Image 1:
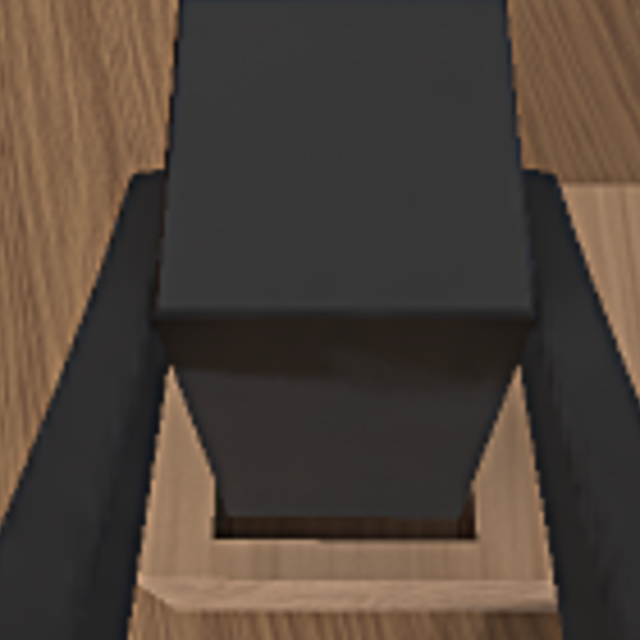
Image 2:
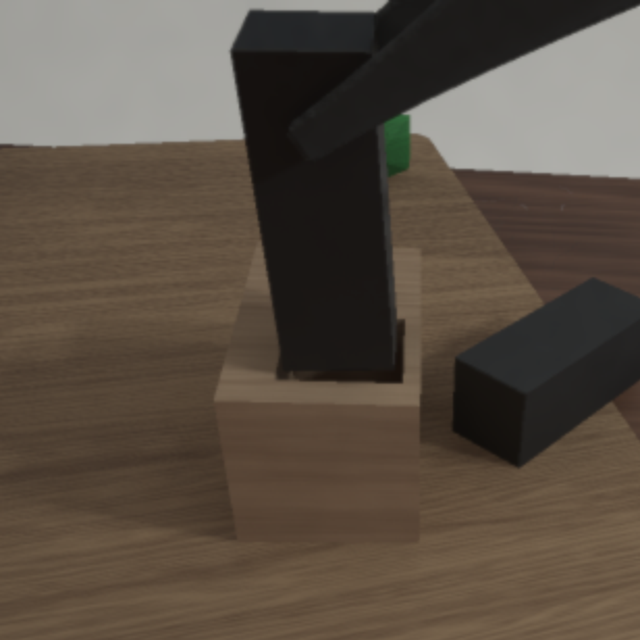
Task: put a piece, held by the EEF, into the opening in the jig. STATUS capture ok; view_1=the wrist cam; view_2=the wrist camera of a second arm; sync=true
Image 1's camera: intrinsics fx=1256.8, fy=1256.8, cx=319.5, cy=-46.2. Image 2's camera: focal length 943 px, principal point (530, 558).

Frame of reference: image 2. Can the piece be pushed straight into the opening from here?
No. Swing the piece's tail end 2.8° right, pivoting on its tip. Then push it straight in.

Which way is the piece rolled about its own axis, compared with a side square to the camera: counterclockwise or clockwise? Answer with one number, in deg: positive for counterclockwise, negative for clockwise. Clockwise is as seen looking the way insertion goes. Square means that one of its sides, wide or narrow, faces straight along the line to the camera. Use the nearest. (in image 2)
-6.8
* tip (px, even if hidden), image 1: (343, 400)
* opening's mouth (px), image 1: (343, 403)
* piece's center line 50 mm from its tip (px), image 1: (343, 284)
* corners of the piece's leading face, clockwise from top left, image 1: (241, 296), (444, 296), (455, 514), (232, 514)
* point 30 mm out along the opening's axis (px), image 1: (343, 353)
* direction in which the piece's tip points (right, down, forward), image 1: [0.02, 0.57, 0.82]
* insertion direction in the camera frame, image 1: [0.02, 0.52, 0.85]
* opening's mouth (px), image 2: (343, 348)
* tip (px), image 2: (342, 342)
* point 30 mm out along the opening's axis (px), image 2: (338, 258)
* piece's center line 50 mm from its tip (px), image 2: (324, 183)
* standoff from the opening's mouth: 2 mm
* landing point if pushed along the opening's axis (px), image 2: (343, 348)
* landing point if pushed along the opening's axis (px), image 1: (343, 403)

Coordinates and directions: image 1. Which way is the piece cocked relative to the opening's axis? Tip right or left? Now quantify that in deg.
left, 0.1°

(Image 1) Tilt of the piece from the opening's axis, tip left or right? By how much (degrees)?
left, 0.1°

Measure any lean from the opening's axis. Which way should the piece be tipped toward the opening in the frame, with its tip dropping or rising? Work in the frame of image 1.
rising

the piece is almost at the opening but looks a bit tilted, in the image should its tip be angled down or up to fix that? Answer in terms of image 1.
its tip should be angled up.
